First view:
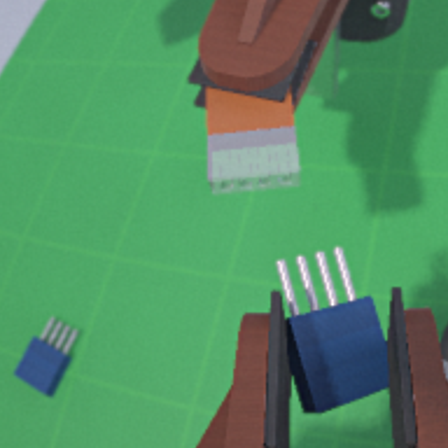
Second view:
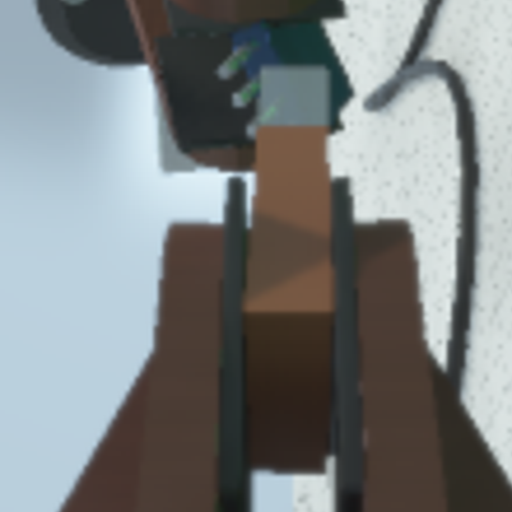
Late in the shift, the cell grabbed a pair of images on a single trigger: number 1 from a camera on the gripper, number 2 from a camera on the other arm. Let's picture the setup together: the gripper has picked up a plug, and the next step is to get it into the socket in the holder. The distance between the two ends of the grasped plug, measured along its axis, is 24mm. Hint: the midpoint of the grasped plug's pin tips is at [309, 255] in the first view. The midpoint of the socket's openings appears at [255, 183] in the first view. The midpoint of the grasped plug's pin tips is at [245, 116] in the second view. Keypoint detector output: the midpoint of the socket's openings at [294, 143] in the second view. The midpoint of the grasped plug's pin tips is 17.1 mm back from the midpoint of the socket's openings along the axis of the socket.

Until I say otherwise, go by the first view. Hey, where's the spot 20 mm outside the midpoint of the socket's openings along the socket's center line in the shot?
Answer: [264, 289]
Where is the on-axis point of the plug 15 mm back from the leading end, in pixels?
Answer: [336, 347]
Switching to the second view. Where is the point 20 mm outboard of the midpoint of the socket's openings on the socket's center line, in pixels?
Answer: [296, 37]
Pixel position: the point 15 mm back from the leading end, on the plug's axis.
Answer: [292, 68]
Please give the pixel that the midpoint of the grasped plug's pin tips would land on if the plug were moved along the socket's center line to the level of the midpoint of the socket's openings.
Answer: [236, 213]
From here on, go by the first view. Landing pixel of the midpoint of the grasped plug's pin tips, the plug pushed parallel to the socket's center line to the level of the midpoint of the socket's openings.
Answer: [298, 163]
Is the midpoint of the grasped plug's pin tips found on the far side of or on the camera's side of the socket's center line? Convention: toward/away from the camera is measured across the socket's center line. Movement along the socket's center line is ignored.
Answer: Camera's side
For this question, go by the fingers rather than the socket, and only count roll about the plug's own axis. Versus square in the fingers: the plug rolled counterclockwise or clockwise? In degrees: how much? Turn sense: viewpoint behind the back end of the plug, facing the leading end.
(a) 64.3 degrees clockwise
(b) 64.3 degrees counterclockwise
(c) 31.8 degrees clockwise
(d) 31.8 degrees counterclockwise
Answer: c
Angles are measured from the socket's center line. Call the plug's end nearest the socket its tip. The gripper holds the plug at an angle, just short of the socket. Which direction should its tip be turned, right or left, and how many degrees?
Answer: Right, 9.1 degrees
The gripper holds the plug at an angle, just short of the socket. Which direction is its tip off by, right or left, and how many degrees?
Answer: Left, 9.1 degrees
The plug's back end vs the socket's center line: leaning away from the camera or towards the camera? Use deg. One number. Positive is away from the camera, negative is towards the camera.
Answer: 18.1
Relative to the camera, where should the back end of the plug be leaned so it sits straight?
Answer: Toward the camera
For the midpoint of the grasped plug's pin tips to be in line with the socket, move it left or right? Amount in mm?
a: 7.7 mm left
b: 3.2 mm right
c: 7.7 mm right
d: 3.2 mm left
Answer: a
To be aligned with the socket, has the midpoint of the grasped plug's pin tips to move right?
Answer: No
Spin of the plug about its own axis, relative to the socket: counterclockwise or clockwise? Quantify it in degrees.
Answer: 27.7 degrees clockwise
